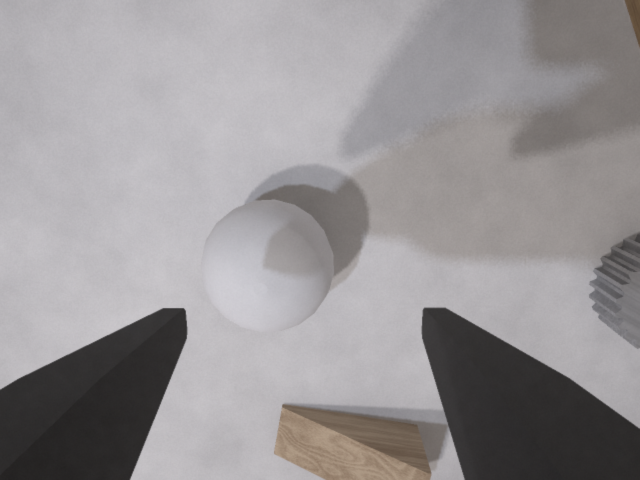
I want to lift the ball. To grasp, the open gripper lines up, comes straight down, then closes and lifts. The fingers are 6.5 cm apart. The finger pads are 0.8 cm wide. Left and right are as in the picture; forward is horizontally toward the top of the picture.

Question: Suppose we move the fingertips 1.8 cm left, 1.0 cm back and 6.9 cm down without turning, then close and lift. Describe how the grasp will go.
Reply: It's held firmly, and lifts cleanly.

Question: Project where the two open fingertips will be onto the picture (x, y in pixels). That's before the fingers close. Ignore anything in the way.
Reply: (188, 271) and (344, 271)

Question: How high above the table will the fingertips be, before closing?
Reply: 3.5 cm
